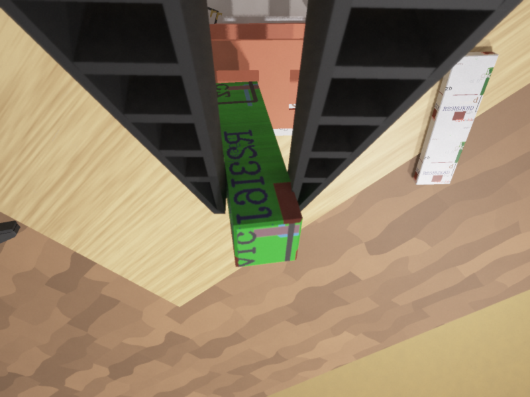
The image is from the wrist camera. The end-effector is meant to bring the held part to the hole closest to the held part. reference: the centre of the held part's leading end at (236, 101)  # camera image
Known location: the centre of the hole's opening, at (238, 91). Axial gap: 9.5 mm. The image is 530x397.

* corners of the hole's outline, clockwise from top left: (216, 70), (258, 70), (259, 110), (219, 110)
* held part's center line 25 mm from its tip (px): (242, 130)
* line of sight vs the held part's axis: 29 degrees
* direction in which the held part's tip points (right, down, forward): [-0.17, -0.69, 0.70]
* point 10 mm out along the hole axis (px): (237, 99)

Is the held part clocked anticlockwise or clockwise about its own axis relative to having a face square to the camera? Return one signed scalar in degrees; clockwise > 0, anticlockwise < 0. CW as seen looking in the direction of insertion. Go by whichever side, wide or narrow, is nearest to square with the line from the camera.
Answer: 10

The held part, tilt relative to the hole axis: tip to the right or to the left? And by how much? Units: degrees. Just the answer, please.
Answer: left, 9 degrees

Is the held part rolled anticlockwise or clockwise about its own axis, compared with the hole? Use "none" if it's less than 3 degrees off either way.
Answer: none

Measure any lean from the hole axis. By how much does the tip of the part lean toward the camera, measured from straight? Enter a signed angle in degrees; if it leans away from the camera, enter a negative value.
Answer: 5°

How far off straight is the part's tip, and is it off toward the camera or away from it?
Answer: 5°, toward the camera

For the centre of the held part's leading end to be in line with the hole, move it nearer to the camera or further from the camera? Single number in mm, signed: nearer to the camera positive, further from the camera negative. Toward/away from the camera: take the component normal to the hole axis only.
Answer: 1.1

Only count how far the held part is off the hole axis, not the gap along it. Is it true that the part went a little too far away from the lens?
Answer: Yes
